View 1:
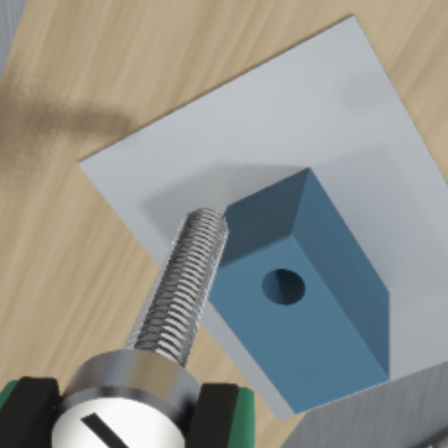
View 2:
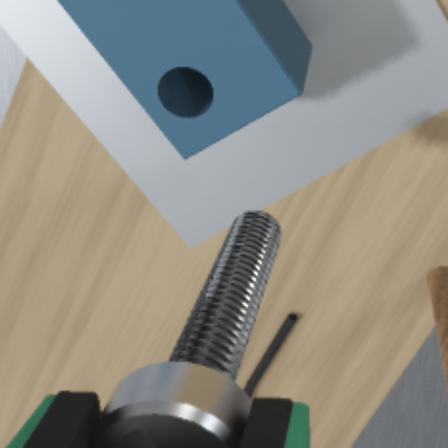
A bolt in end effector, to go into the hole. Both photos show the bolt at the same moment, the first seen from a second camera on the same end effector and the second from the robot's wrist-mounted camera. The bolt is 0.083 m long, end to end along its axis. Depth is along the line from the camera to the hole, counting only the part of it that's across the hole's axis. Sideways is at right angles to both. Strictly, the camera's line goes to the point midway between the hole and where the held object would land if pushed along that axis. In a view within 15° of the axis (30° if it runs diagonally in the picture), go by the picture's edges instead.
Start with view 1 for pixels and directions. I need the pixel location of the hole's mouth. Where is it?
[283, 287]

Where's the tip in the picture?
[205, 227]

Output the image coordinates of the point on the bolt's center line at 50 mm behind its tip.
[164, 332]

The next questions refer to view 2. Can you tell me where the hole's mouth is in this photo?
[185, 92]

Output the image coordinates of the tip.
[257, 230]

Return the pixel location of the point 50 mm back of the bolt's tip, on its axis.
[212, 344]

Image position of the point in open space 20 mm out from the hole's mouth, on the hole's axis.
[168, 116]

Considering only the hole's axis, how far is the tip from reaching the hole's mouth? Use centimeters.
2.0 cm

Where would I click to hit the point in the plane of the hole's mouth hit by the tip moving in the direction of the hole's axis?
[265, 199]

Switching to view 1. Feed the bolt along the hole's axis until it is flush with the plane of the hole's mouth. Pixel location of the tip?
[221, 197]

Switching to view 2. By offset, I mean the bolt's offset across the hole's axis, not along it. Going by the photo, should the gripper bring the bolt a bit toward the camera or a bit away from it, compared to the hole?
A bit toward the camera, 25 mm.

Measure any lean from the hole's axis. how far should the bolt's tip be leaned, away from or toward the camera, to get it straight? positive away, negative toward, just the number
+2°

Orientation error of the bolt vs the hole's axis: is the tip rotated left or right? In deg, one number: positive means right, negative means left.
4

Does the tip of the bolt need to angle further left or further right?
Further left

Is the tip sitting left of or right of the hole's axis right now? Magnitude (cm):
right, 3.6 cm

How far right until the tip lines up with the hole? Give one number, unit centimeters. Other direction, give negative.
-3.6
